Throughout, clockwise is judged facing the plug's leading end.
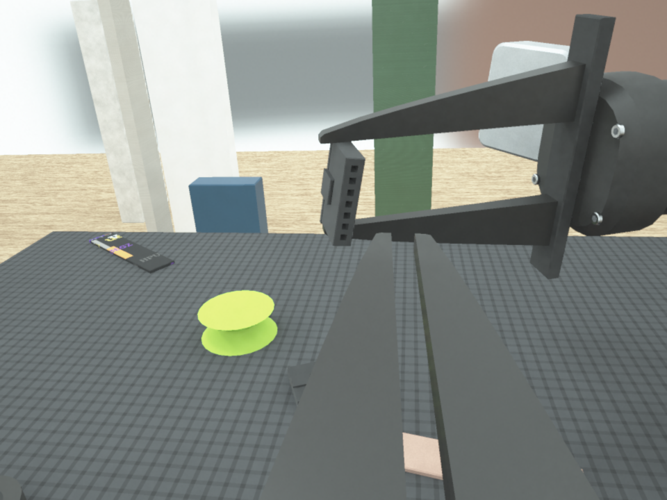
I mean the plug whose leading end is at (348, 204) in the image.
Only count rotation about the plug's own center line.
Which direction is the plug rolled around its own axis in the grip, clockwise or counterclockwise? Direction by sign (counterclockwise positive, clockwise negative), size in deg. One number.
-10
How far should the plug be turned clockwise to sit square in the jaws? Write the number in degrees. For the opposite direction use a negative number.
-10
